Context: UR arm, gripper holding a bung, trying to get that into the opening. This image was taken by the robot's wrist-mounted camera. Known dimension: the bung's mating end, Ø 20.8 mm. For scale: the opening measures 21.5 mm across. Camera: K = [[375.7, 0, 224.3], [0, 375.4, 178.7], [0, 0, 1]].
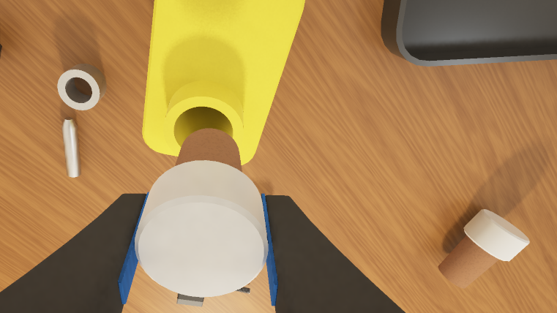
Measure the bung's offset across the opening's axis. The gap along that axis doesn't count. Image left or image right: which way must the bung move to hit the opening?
Image left

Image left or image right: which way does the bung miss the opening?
Image right

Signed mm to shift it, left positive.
3 mm

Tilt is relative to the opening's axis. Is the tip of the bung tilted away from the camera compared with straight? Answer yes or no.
yes

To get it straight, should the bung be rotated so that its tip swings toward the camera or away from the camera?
Toward the camera

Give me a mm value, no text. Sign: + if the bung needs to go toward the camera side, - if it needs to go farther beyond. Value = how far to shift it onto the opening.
-3

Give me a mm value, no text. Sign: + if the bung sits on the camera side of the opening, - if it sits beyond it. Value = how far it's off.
3

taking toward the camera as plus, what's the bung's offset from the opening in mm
+3 mm
